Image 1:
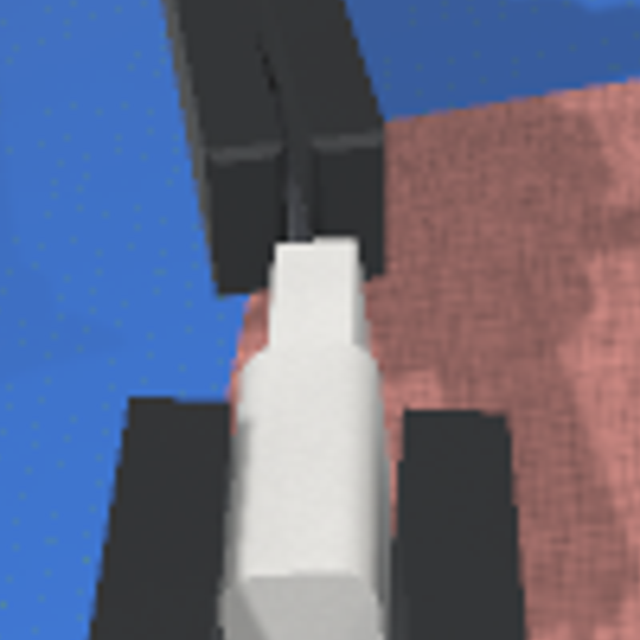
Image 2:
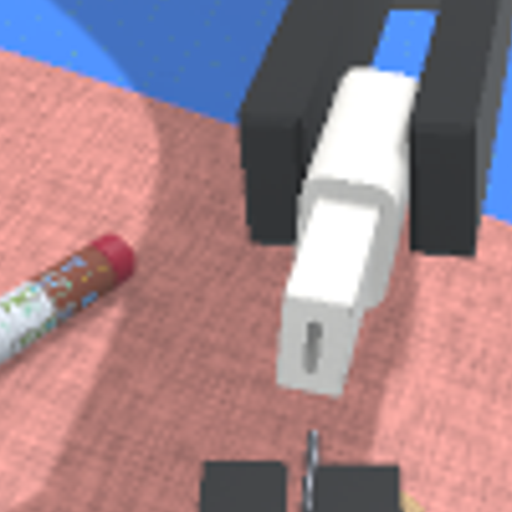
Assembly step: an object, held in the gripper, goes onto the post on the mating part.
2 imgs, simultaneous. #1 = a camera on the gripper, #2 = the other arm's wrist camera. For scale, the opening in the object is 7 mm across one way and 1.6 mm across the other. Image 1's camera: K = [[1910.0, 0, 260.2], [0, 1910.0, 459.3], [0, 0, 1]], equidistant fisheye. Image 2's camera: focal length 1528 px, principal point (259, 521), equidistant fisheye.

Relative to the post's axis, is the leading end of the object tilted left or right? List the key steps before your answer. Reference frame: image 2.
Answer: Leading end at (312, 347)
30 mm back along its center line: (357, 197)
If it were straight, that would be at (330, 170)
The difference has a component of 30.1 px right
At about 8.32 px/mm, that's 30.1 / 8.32 = 3.6 mm
Its tail end leans asin(3.6 / 30) = 7° that way, so its leading end points left
Answer: Left

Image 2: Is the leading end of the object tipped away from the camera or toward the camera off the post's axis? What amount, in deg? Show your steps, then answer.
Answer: Leading end at (312, 347)
30 mm back along its center line: (357, 197)
If it were straight, that would be at (330, 170)
The difference has a component of 22.2 px away from the camera
At about 6.39 px/mm, that's 22.2 / 6.39 = 3.5 mm
Its tail end leans asin(3.5 / 30) = 7° that way, so its leading end points toward the camera
Answer: 7° toward

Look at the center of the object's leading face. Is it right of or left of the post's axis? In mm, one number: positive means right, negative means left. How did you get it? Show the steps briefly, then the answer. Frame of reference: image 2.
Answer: Leading end at (312, 347), post at (314, 452)
Gap along the axis ≈ 13.5 mm
Pushed straight on, it lands at (303, 443)
Its miss has a component of 11.8 px left
Scale that way ≈ 9.98 px/mm
Offset = 11.8 / 9.98 = 1.2 mm
Answer: -1.2

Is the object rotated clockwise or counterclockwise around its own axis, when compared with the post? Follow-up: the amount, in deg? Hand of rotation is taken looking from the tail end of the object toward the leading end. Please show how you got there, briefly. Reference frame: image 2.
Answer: Across its leading end, its midline runs from (278, 341) to (346, 353)
Matched to the post, that would run from (278, 343) to (347, 352)
So it's rolled about 4° counterclockwise
Answer: 4° counterclockwise

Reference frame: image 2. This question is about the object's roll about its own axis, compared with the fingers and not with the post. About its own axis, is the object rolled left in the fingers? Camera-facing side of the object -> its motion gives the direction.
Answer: No
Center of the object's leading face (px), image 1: (323, 299)
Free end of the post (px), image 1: (300, 249)
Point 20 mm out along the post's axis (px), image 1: (317, 346)
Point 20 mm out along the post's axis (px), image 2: (327, 314)
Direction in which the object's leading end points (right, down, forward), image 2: [-0.21, 0.69, -0.69]
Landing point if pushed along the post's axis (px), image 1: (311, 236)
